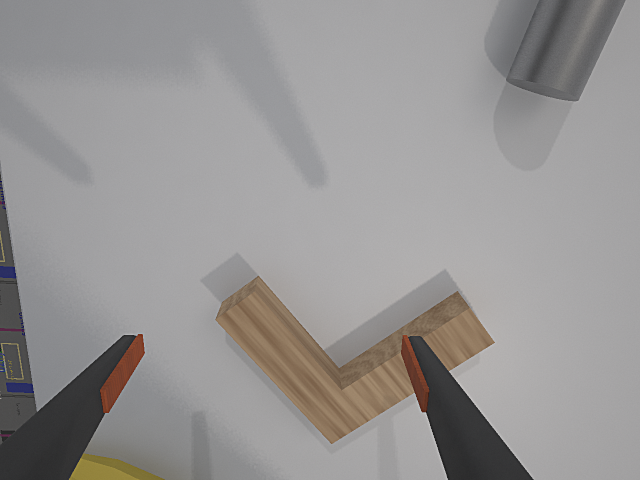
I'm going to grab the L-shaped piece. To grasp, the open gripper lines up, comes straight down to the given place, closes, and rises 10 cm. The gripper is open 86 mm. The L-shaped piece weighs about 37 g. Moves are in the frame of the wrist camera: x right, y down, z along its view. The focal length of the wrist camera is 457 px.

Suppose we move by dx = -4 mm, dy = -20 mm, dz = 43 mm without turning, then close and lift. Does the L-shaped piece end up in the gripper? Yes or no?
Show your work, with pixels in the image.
Open fingertips: [173, 272] and [374, 274]
Their height above the table: 16 mm
Way in: clear.
Between the pads: nothing. They close 4 mm to the side of it.
Answer: No

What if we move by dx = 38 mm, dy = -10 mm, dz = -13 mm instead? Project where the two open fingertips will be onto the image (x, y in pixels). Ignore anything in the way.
[251, 318] and [530, 319]

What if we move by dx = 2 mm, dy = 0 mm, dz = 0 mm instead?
[149, 342] and [406, 343]
